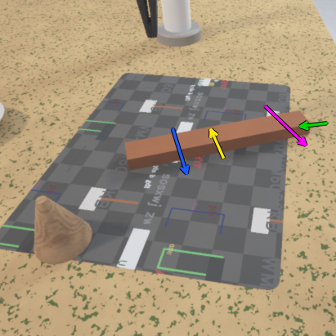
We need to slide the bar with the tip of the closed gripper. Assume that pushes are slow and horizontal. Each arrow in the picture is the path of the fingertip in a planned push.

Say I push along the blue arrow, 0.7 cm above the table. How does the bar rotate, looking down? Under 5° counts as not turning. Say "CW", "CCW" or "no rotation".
CCW
